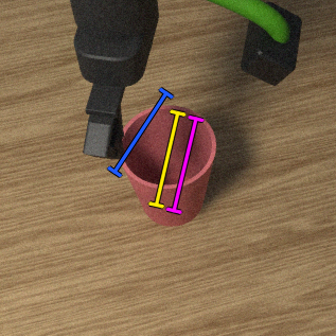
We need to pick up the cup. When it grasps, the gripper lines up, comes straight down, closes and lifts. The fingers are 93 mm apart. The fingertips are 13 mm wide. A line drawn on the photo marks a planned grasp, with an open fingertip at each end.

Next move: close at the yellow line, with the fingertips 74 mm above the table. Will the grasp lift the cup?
Yes
